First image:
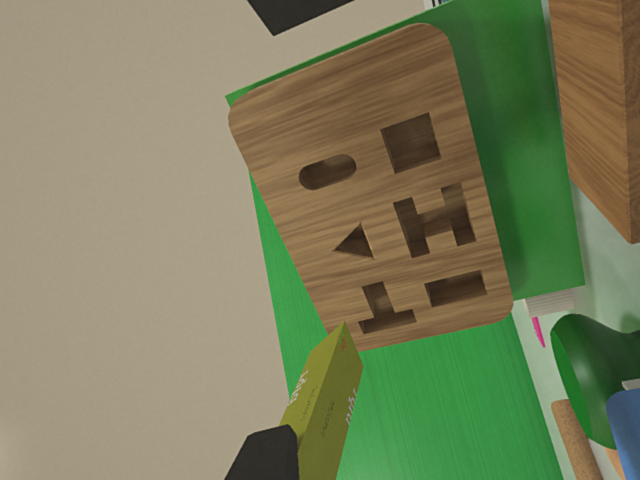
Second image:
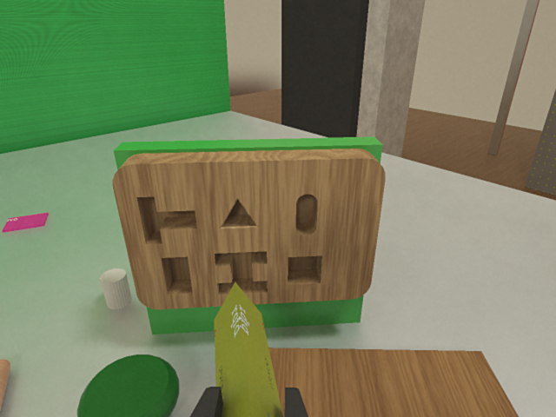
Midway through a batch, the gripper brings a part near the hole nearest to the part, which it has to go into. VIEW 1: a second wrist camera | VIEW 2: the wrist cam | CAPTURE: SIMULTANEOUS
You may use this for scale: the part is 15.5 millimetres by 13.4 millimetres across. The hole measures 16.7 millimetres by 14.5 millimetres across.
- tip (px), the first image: (339, 346)
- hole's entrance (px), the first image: (356, 244)
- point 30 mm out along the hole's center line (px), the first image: (350, 286)
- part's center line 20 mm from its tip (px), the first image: (321, 398)
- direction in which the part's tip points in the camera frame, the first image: [0.24, -0.39, 0.89]
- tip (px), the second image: (237, 305)
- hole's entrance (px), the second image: (238, 218)
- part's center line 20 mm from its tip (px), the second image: (242, 349)
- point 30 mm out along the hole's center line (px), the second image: (236, 254)
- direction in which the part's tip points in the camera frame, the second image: [-0.19, -0.36, 0.91]
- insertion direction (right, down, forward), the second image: [-0.08, -0.45, 0.89]
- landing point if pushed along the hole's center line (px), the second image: (240, 216)
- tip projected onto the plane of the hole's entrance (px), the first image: (353, 242)
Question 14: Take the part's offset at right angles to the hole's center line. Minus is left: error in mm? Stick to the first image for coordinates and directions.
-1.1 mm
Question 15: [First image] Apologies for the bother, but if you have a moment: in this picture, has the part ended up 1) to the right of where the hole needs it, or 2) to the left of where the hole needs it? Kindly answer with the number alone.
2
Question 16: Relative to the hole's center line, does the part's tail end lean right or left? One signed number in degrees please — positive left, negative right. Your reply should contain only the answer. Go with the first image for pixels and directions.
7
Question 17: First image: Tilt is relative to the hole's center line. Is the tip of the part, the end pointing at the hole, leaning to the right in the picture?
Yes
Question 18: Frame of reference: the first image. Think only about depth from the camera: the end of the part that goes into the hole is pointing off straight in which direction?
Away from the camera
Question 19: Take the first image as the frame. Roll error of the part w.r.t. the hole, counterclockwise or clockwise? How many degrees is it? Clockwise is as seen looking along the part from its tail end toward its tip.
1 deg counterclockwise
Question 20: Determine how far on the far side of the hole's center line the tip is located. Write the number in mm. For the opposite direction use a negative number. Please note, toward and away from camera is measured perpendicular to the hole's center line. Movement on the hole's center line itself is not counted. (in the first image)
-0.6
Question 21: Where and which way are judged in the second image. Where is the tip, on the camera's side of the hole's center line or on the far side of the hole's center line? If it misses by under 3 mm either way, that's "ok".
ok
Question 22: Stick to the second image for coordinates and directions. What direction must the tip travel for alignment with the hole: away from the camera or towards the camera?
away
